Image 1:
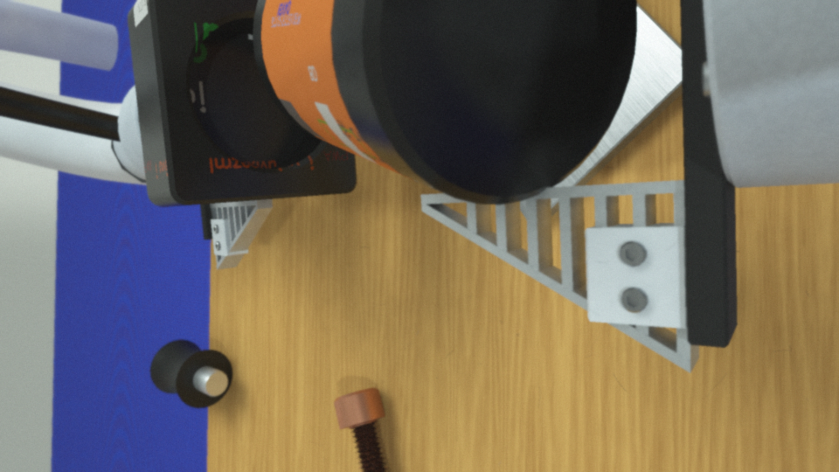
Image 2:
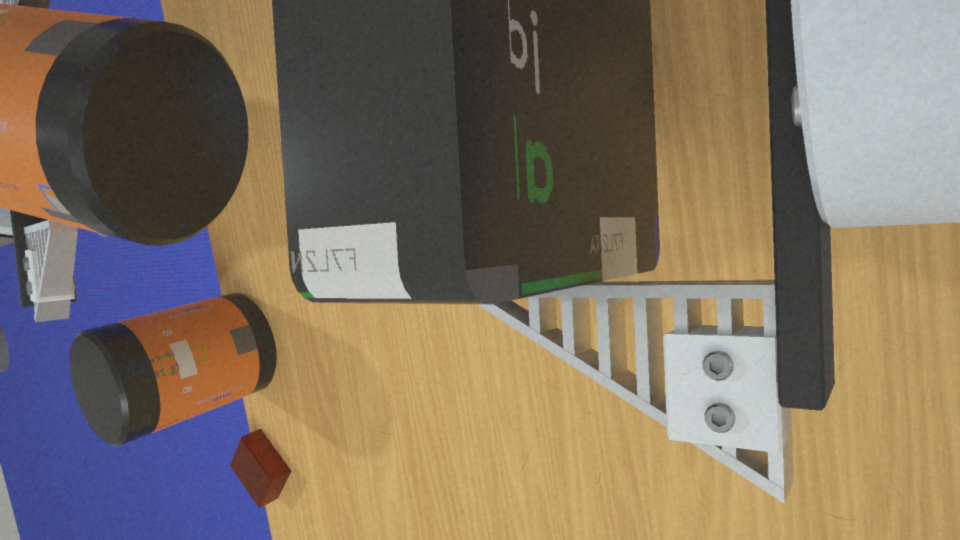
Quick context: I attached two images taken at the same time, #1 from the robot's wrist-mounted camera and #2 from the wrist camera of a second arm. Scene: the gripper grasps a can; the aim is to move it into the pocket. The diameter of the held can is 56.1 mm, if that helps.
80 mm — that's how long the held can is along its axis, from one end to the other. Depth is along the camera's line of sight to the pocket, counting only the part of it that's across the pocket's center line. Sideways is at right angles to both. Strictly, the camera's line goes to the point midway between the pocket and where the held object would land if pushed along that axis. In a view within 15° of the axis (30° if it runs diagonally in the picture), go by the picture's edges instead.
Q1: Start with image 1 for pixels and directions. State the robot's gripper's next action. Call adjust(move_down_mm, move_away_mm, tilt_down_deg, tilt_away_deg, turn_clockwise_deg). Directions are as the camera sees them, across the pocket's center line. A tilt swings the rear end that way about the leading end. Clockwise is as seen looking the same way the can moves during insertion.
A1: adjust(3.4, 6.7, -8, 16, 0)
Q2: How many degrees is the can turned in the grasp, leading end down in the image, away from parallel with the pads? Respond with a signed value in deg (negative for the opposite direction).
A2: -14.3
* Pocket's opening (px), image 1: (268, 93)
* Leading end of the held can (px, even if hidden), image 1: (351, 44)
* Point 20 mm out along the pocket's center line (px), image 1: (290, 83)
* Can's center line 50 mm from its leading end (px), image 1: (435, 44)
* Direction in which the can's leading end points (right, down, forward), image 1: [-0.46, -0.28, 0.85]
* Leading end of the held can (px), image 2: (177, 139)
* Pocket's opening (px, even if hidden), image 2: (429, 94)
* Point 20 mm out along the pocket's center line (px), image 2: (356, 109)
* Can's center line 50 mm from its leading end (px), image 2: (41, 114)
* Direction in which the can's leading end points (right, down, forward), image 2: [0.92, 0.21, -0.34]
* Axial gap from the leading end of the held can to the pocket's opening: 7.47 cm
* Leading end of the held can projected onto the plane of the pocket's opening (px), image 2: (406, 90)
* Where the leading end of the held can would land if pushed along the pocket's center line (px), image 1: (249, 91)
